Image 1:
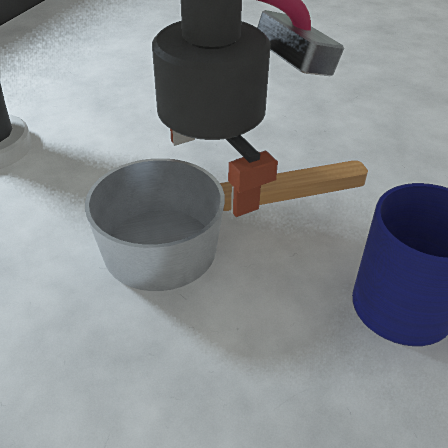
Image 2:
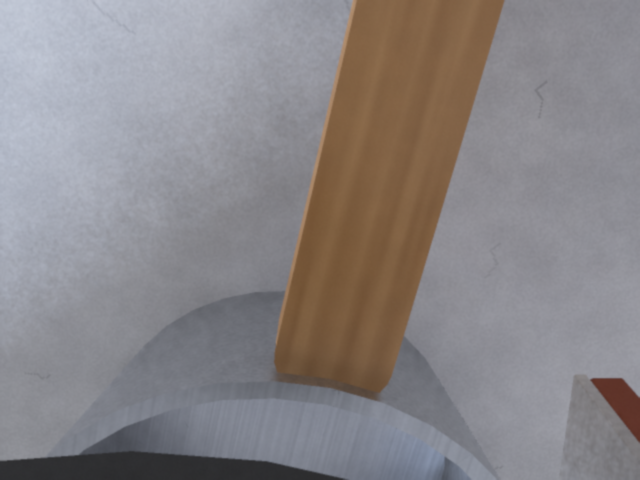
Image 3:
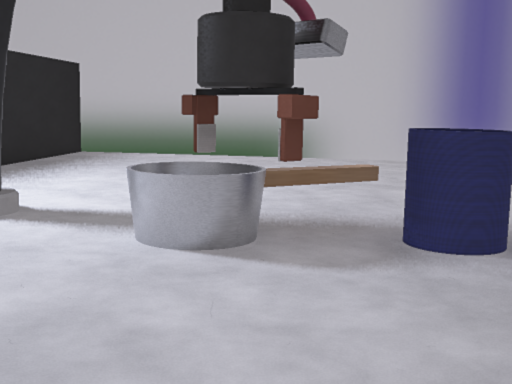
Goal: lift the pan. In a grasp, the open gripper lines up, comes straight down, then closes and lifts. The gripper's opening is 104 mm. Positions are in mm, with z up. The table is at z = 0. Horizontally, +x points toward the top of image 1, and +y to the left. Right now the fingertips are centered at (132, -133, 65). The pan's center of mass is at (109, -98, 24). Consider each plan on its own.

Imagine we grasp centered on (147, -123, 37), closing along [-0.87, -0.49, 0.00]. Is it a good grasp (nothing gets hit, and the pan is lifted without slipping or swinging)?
No

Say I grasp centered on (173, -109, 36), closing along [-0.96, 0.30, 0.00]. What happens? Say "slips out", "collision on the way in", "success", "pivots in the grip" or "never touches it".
success

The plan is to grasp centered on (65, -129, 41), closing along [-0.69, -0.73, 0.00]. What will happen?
It's held firmly, and lifts cleanly.

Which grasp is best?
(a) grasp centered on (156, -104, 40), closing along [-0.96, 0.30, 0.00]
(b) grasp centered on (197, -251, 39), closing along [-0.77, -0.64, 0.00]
(a)

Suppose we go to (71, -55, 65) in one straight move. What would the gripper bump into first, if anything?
Nothing

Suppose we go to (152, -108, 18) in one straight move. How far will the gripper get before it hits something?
About 21 mm

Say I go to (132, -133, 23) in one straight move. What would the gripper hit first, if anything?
Nothing
